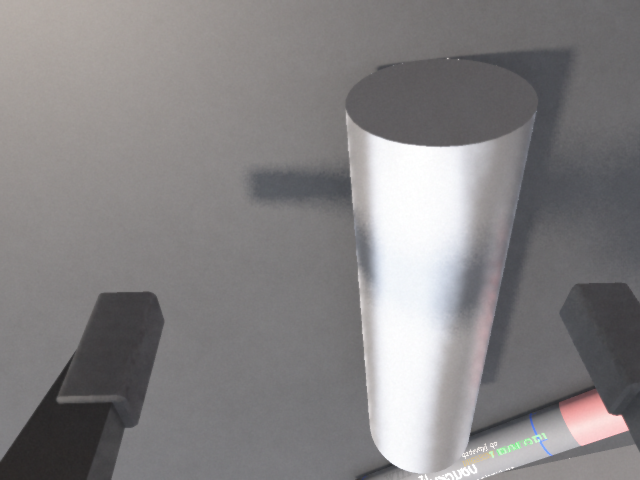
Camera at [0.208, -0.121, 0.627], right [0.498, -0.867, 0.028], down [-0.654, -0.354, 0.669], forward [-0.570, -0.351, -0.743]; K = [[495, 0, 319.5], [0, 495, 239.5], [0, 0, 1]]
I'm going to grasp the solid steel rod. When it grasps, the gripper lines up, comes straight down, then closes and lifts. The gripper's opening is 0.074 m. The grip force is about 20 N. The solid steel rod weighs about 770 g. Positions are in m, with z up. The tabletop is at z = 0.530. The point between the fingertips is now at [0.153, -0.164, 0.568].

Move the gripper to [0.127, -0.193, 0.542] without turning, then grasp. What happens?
It's held firmly, and lifts cleanly.

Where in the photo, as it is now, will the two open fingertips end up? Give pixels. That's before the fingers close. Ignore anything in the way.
[255, 319] and [526, 314]

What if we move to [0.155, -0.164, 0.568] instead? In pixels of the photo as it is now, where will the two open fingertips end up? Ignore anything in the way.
[164, 300] and [572, 292]

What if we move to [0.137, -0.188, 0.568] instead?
[247, 382] and [585, 374]
